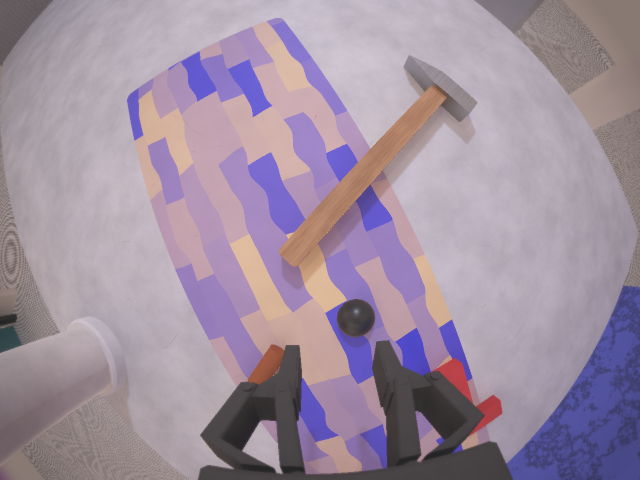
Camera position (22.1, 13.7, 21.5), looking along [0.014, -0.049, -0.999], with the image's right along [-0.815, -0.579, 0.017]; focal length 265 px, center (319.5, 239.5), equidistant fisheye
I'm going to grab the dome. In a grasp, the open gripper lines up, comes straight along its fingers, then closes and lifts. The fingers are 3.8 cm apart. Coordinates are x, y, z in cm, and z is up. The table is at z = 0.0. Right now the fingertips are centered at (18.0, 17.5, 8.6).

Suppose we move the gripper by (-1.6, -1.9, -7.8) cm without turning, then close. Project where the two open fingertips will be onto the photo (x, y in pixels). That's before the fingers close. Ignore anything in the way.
(336, 314) and (382, 311)

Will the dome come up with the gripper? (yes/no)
yes

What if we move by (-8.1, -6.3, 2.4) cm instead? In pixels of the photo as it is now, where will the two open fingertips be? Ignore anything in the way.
(502, 350) and (547, 335)

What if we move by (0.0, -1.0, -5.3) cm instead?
(313, 318) and (367, 316)

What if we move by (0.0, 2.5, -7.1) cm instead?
(287, 347) and (335, 346)

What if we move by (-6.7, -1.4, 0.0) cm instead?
(412, 395) and (469, 383)

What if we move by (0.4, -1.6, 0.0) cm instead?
(312, 331) and (386, 327)

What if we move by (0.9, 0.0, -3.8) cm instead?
(292, 328) and (350, 326)

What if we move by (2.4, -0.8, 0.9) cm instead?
(266, 326) and (347, 325)

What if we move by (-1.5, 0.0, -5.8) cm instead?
(321, 339) and (372, 336)
